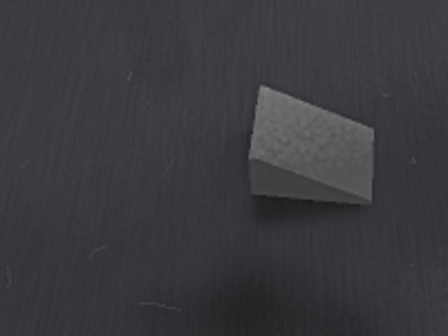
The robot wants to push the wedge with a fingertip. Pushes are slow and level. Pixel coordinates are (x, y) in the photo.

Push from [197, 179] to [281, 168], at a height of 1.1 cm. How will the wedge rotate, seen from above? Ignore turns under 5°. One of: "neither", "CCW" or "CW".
CCW
